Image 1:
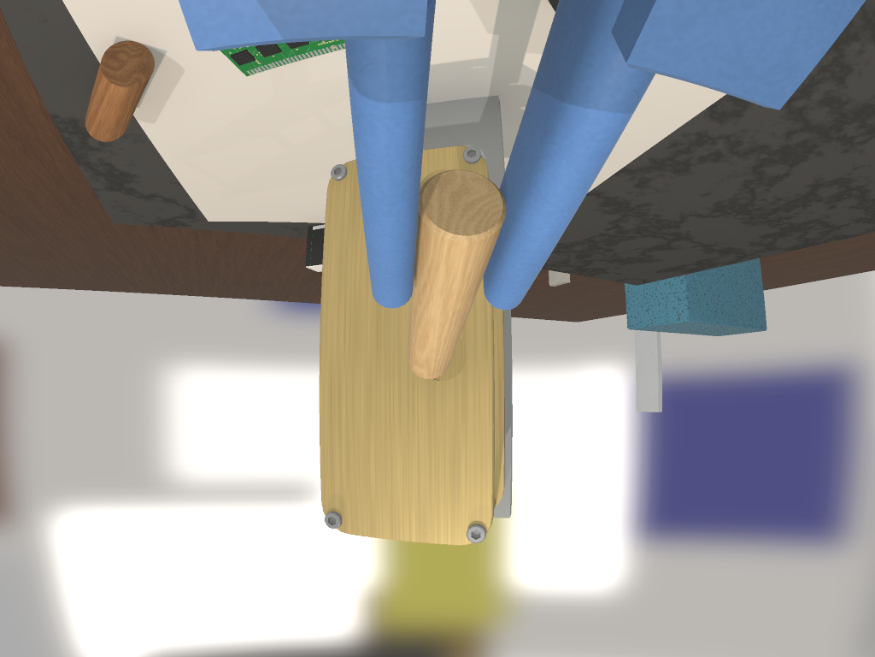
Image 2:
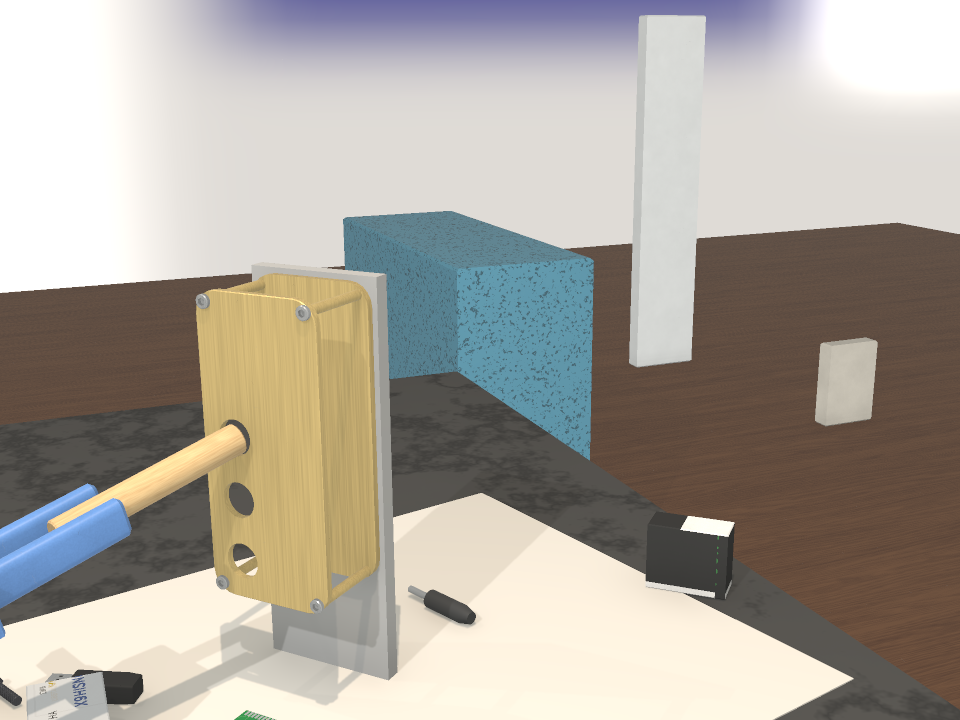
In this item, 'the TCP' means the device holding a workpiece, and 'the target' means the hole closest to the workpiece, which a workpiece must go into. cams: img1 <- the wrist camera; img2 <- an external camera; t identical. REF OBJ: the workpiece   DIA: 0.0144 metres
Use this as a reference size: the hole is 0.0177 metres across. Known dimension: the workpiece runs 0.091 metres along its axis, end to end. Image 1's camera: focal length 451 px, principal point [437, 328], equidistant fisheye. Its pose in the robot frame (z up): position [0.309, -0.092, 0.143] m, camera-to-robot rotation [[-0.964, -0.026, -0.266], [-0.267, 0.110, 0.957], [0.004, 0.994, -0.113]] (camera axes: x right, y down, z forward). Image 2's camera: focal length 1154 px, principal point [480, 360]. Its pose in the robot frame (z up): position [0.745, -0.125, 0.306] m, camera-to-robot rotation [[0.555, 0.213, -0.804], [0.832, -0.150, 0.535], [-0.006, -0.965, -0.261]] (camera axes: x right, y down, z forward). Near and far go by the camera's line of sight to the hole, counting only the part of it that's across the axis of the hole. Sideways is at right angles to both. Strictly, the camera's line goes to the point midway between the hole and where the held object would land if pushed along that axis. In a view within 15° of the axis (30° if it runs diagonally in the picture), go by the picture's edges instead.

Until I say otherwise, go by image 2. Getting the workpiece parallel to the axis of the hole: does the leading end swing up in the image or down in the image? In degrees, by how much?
4° down
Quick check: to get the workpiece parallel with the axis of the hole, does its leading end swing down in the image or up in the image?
down
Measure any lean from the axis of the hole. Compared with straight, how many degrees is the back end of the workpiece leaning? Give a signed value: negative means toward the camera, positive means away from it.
+22°
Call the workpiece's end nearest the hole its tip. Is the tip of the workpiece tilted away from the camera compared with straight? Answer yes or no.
no
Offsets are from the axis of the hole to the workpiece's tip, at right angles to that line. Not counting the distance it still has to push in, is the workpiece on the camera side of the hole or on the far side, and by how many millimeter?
On the camera side, 4.2 mm.
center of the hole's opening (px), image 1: [441, 355]
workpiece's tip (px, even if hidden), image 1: [428, 359]
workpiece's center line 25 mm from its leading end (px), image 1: [433, 335]
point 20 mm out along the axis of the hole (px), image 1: [427, 352]
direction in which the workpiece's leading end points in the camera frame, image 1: [-0.08, 0.34, 0.94]
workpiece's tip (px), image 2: [237, 437]
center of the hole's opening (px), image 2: [234, 437]
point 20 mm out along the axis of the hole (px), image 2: [205, 451]
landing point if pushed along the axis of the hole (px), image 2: [241, 436]
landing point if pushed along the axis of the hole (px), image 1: [430, 359]
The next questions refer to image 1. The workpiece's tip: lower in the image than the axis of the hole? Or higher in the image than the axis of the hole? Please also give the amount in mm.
1.4 mm lower
